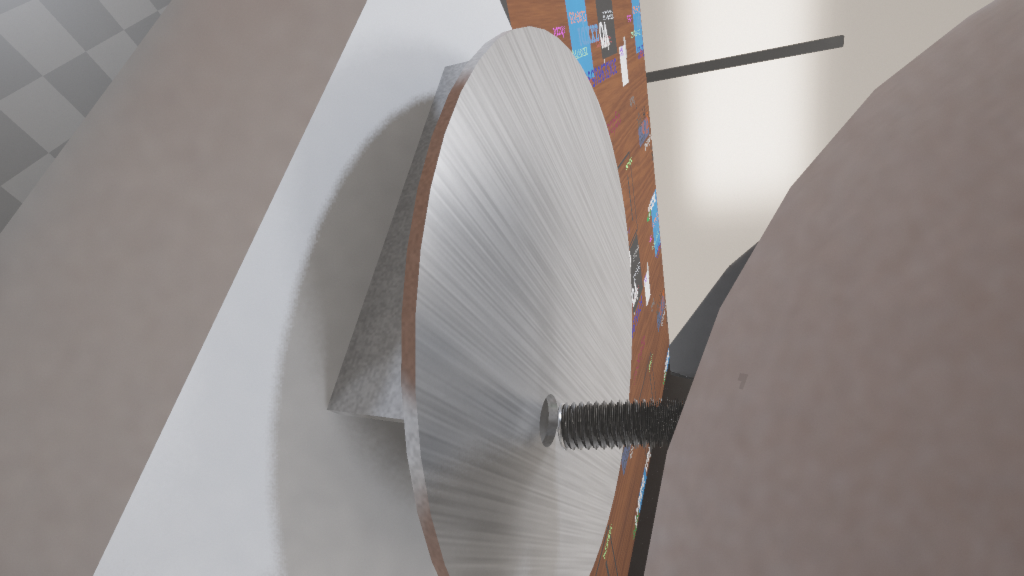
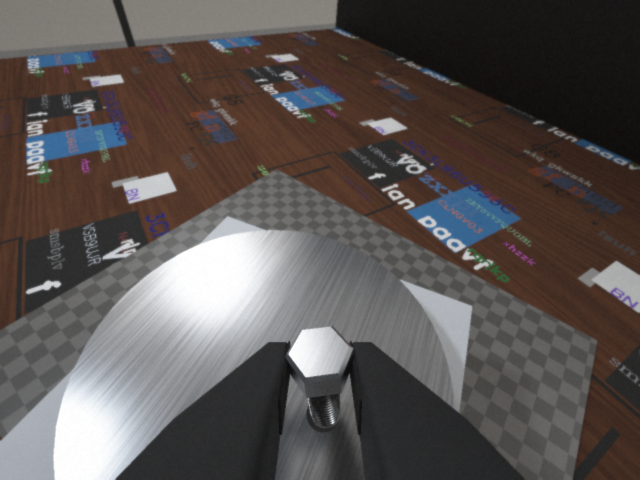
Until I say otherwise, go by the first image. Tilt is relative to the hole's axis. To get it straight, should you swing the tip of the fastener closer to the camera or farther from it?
farther
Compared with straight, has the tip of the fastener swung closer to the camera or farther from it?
closer
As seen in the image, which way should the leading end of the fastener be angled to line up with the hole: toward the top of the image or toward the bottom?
top
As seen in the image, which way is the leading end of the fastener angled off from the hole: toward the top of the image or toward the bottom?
bottom
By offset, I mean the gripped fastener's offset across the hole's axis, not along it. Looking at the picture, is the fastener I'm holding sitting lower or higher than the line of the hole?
lower
